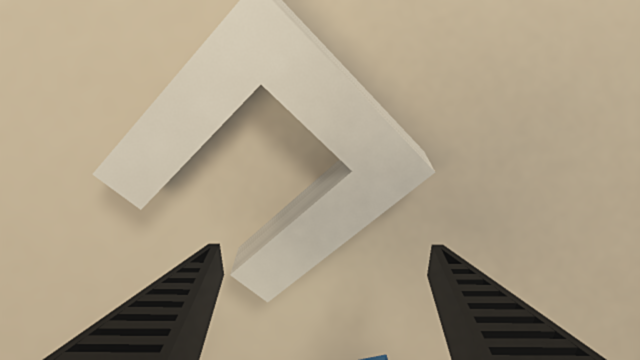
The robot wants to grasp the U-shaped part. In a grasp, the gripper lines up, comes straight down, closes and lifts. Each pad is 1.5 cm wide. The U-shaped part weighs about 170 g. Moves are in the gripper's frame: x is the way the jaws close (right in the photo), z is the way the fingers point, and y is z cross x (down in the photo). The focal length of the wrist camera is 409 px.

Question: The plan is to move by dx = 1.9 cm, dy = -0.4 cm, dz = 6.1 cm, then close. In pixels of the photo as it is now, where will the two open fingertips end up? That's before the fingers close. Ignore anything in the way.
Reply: (286, 178) and (441, 178)

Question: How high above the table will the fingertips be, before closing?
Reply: 0.8 cm

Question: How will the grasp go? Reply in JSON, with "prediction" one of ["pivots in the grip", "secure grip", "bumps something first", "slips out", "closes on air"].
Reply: {"prediction": "secure grip"}

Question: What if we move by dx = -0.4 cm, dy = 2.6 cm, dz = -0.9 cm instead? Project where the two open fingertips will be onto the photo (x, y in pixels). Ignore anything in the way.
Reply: (213, 326) and (415, 328)

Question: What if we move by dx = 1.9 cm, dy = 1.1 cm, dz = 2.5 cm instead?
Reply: (280, 243) and (457, 244)

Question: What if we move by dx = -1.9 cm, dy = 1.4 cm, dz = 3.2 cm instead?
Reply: (201, 240) and (369, 241)
